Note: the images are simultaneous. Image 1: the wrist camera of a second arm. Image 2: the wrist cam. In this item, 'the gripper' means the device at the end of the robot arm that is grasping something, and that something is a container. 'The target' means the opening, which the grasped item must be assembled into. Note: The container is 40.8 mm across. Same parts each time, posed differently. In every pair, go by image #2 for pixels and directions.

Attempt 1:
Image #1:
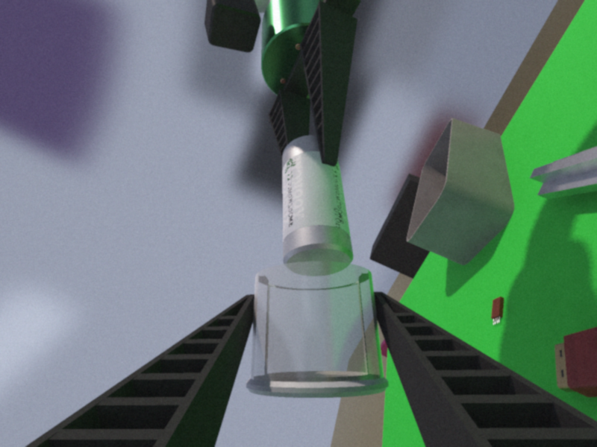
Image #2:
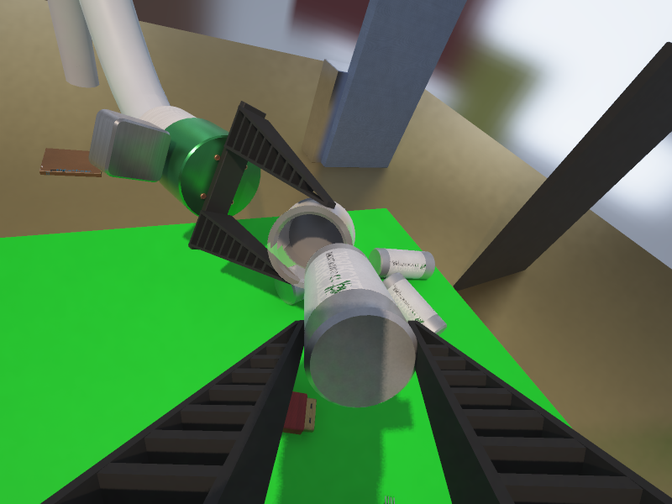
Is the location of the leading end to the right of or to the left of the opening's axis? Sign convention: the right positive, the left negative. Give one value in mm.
22
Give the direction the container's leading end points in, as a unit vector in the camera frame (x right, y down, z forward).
[-0.10, -0.29, 0.95]
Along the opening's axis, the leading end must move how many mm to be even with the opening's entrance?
14 mm

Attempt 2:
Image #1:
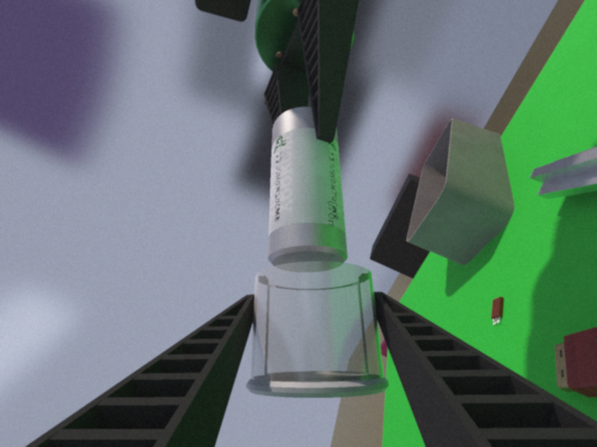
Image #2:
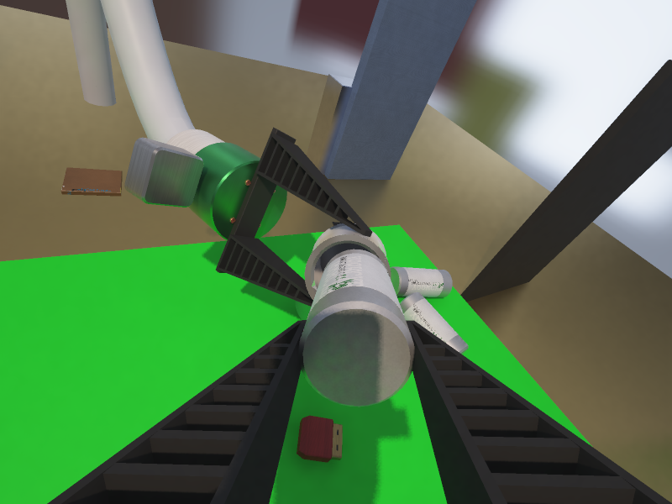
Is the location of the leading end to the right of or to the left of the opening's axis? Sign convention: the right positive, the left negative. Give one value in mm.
5
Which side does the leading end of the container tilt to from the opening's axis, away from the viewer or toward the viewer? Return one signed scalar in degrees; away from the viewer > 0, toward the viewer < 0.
0.0
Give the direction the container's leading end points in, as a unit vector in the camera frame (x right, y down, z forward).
[0.05, -0.22, 0.97]
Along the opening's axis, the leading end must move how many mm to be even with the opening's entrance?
9 mm

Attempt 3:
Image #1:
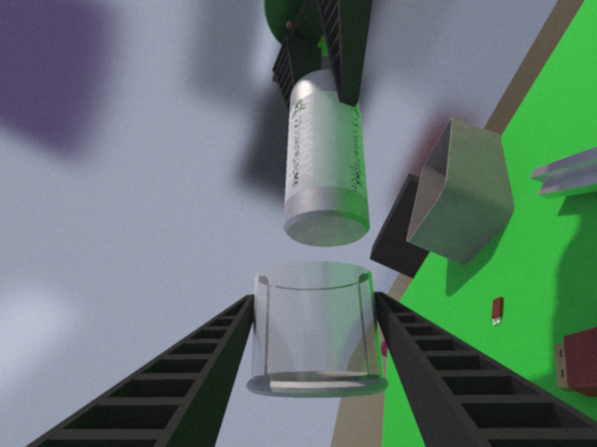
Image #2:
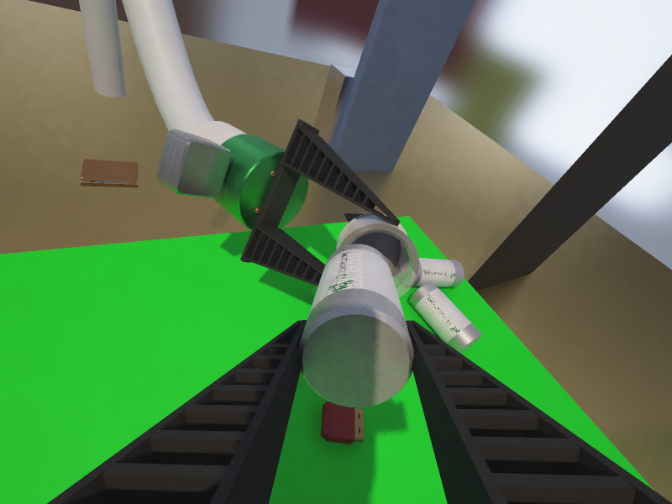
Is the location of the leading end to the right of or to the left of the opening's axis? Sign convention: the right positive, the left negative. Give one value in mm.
-13
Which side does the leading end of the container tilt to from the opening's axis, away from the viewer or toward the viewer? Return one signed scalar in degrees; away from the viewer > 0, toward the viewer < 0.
-1.8
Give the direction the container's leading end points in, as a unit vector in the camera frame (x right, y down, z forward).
[0.06, -0.28, 0.96]
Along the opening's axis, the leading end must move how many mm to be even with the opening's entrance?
19 mm

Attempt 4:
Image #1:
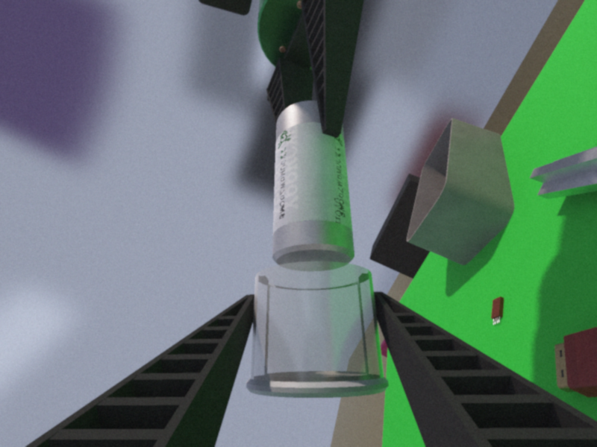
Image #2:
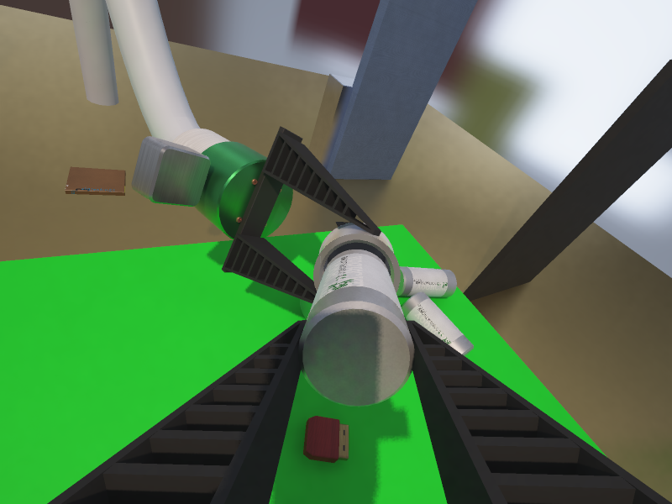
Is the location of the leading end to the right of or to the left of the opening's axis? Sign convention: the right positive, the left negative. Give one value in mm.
0
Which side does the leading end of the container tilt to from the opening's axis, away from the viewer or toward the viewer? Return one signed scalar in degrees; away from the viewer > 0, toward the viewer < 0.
0.0
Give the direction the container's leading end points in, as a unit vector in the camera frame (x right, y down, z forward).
[0.06, -0.22, 0.97]
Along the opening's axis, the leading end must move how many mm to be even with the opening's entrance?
8 mm
